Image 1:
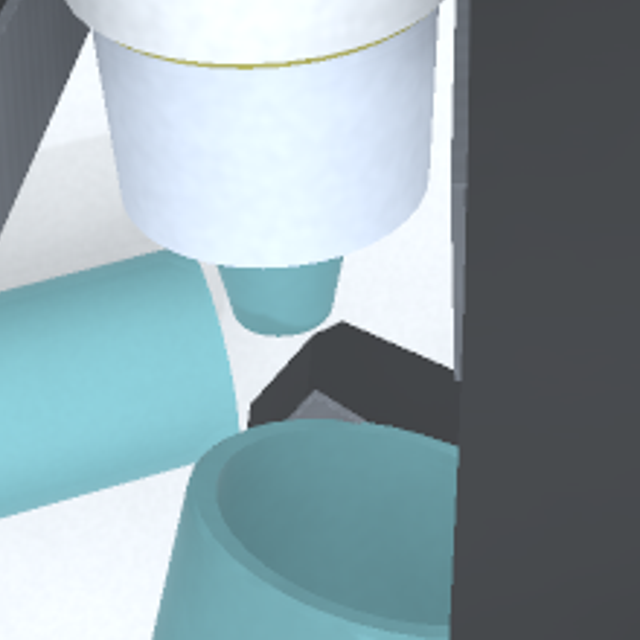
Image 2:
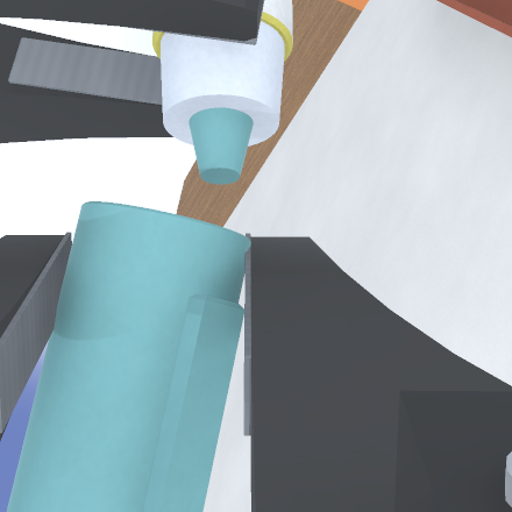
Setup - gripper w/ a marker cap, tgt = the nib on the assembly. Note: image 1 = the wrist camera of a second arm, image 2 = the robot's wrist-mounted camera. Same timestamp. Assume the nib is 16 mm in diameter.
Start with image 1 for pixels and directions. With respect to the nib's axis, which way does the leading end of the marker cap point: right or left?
right

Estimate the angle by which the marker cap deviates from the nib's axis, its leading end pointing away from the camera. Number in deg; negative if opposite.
+11

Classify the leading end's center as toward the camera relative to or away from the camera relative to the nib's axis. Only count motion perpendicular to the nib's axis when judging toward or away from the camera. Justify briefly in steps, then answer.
Image 1: leading end at [390, 521], nib at [283, 306]
Image 2: leading end at [167, 222], nib at [220, 176]
Let g be the gap along the axis, d the offset away from image 1's camera, and s the offset to the right in image 1
s ≈ 4.6 mm
In image 1 it looks 10.2 mm out along the axis: 0.81 g - 0.58 d + 0.01 s = 10.2
In image 2 it looks -5.8 mm across the axis (right is positive): 1.0 d + 0.05 s = -5.8
Solving: g = 8.2 mm, d = -6.0 mm
=> toward

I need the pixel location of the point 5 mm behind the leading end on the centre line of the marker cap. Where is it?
[367, 615]

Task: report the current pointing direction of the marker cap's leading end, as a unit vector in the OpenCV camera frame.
[0.22, -0.95, -0.20]

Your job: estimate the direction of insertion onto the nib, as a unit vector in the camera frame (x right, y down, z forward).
[-0.03, -0.92, -0.40]

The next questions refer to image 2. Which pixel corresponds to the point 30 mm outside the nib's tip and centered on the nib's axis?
[215, 431]

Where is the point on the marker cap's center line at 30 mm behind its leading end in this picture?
[104, 497]

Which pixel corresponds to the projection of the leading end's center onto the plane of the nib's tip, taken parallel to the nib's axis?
[170, 157]

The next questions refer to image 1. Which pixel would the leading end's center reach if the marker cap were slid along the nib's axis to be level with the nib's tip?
[384, 380]
